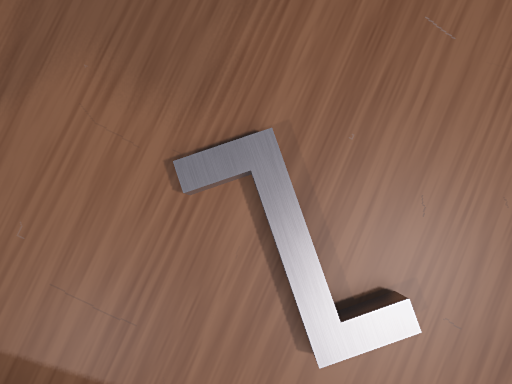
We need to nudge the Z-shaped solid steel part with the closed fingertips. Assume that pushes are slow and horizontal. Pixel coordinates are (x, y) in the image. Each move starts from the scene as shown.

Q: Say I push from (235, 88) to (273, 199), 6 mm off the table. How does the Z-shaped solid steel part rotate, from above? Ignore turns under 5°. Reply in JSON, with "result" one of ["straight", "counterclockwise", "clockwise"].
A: {"result": "straight"}

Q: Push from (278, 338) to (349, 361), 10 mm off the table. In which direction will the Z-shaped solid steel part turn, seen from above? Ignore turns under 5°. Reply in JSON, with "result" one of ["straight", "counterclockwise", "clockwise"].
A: {"result": "counterclockwise"}

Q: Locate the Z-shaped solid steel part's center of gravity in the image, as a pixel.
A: (293, 244)
